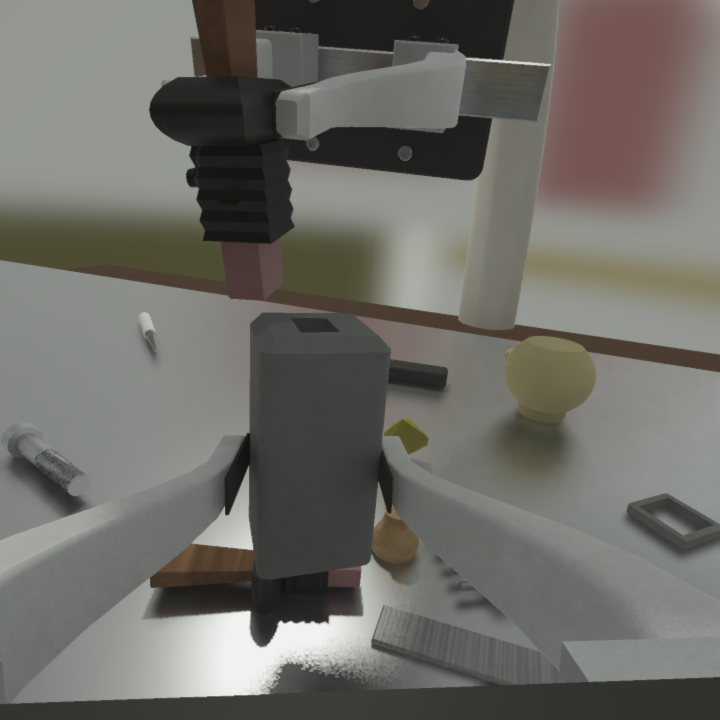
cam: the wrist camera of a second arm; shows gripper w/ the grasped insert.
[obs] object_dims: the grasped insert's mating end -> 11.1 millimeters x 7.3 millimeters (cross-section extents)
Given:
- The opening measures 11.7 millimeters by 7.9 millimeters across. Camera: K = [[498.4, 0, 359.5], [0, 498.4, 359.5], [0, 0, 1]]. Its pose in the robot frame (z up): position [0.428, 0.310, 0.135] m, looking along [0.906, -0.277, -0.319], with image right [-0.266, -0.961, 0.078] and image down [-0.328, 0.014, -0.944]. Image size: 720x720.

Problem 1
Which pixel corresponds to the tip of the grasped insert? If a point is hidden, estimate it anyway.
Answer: [257, 290]

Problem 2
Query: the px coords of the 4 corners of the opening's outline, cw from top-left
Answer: [290, 318], [326, 318], [340, 332], [300, 332]

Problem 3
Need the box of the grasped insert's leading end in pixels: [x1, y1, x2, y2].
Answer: [230, 281, 282, 300]

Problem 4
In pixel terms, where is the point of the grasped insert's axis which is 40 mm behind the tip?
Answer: [231, 58]

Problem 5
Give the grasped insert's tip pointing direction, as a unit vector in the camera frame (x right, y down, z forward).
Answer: [0.01, 0.89, 0.47]

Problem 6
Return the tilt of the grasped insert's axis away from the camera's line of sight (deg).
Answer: 71°

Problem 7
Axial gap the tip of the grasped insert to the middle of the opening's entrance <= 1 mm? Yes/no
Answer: no

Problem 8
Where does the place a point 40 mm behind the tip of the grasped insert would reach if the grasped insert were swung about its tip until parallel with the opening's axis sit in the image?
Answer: [260, 66]

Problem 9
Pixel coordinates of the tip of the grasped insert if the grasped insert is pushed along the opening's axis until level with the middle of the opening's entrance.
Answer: [257, 319]

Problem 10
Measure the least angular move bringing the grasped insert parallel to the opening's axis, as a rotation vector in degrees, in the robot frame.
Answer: [7, 9, 0]

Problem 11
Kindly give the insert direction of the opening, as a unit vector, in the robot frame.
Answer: [-0.02, 0.00, -1.00]

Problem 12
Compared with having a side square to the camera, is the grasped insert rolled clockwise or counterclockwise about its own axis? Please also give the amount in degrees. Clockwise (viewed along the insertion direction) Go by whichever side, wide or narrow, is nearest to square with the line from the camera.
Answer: clockwise, 24°

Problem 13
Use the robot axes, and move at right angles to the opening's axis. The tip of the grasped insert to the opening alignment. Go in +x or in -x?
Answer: -x

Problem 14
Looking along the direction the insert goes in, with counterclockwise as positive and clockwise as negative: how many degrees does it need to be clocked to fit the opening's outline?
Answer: 28°

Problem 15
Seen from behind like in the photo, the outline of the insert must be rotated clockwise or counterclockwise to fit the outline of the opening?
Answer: counterclockwise

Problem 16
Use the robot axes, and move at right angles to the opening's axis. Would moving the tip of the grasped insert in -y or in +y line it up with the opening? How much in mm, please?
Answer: -y, 11.1 mm

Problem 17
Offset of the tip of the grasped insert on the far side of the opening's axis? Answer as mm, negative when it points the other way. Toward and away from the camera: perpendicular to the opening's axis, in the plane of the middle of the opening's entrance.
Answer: 2.7

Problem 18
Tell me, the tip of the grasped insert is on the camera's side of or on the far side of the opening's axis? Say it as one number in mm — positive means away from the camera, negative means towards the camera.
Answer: 2.7

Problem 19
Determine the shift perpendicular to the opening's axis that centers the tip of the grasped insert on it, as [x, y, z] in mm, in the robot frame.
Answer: [-4.2, -11.1, 0.1]

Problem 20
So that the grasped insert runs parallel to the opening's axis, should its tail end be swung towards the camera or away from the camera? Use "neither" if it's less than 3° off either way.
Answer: away

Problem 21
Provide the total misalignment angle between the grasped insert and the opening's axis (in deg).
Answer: 11°
